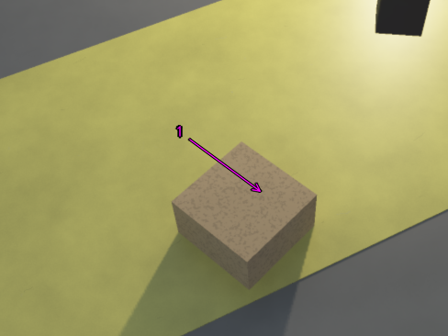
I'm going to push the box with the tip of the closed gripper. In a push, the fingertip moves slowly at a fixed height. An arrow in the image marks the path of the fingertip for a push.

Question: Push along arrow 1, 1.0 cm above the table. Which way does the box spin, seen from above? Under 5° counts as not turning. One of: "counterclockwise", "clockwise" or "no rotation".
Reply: clockwise
